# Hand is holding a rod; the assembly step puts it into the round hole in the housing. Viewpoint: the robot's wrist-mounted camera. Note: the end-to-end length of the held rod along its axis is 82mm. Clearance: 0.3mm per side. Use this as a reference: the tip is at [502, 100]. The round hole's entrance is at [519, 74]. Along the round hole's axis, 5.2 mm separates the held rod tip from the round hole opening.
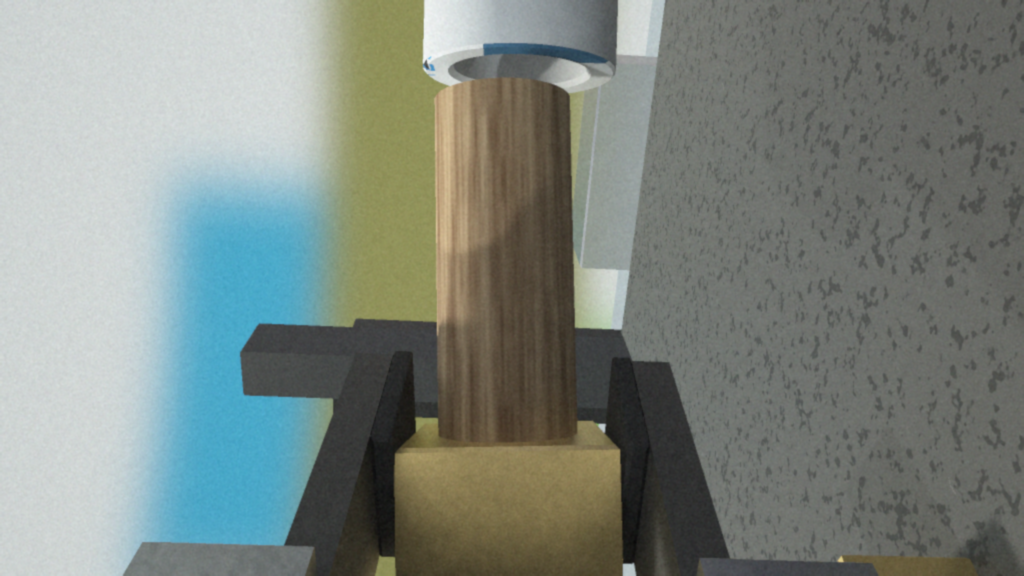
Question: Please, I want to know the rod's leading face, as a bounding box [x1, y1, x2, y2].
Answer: [434, 77, 569, 120]
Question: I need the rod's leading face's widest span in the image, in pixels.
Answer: 135 px
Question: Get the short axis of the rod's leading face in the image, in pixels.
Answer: 42 px
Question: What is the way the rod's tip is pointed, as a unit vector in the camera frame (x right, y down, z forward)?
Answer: [-0.02, -1.00, 0.06]
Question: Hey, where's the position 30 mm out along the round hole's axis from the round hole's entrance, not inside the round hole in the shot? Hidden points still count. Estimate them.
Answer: [513, 280]
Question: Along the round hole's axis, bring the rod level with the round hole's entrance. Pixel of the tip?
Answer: [503, 62]
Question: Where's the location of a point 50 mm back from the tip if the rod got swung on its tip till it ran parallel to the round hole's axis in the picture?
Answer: [492, 461]
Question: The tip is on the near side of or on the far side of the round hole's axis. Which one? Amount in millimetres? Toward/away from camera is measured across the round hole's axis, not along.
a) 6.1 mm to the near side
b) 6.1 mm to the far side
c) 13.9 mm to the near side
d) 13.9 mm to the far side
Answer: a
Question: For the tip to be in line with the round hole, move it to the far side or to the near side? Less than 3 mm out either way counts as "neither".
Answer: Far side
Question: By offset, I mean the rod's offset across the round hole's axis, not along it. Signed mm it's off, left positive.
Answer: 2.3 mm
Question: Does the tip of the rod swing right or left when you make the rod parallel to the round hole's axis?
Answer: Right
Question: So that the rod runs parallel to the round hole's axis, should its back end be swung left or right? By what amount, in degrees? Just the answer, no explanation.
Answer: Left, 3°
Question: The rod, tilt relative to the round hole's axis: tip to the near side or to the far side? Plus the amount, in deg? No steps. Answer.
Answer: Far side, 5°
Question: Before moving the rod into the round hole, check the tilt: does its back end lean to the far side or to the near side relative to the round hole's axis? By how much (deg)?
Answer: Near side, 5°
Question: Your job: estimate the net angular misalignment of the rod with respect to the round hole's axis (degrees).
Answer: 6°
